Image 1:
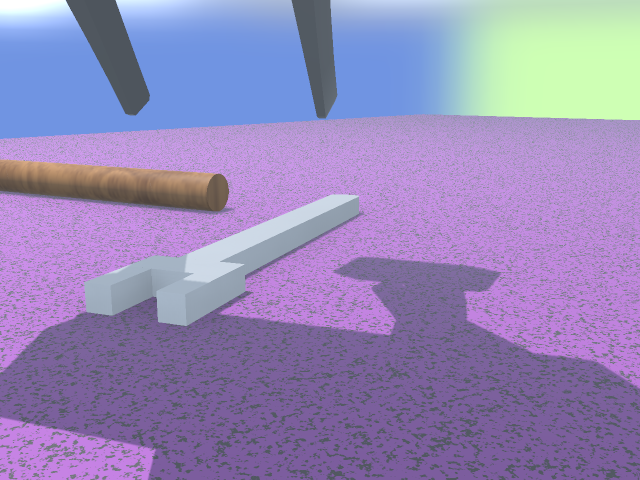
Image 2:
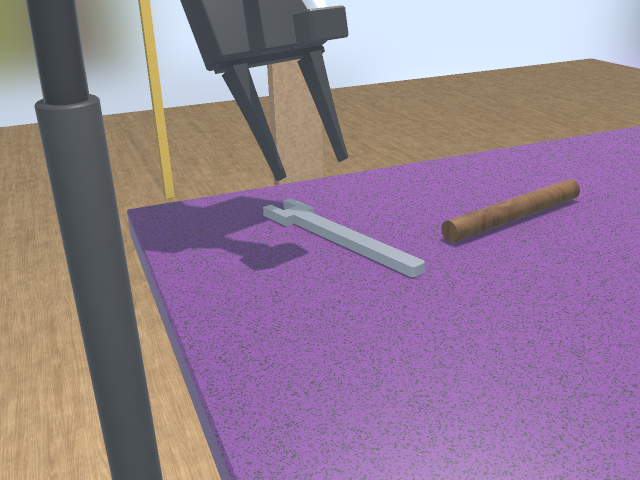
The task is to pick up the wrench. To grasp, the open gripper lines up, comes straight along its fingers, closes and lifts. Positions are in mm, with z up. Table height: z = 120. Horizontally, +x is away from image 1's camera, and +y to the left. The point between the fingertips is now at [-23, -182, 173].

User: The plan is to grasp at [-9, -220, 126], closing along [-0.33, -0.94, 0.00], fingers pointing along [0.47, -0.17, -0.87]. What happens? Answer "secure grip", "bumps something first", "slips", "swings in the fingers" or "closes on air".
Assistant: bumps something first
